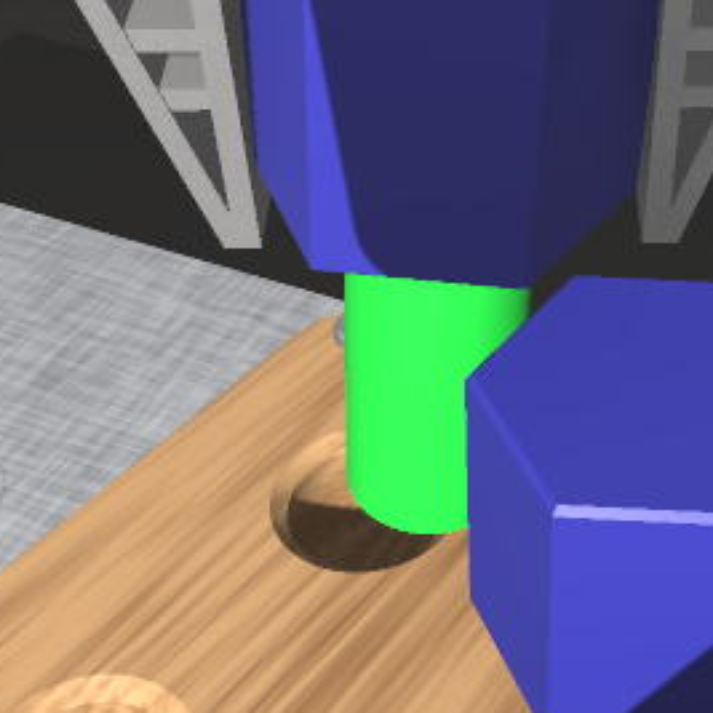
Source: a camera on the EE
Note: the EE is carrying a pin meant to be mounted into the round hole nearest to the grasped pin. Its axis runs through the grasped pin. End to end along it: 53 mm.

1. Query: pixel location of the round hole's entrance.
(367, 495)
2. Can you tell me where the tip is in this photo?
(431, 473)
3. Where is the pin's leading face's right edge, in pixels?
(503, 469)
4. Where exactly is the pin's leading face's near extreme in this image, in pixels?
(436, 532)
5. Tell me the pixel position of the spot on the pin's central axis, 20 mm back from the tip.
(438, 284)
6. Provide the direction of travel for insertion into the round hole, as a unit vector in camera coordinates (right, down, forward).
[-0.03, 0.85, 0.53]
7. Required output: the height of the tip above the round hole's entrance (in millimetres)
7.9
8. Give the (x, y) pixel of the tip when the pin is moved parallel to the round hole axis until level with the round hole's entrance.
(434, 541)
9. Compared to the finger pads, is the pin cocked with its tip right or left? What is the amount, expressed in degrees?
3° left
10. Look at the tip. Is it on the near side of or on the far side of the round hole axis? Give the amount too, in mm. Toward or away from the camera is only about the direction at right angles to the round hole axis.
5.8 mm to the near side
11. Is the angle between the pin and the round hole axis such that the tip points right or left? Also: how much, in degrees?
3° left
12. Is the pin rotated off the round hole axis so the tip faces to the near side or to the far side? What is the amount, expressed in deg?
2° to the far side
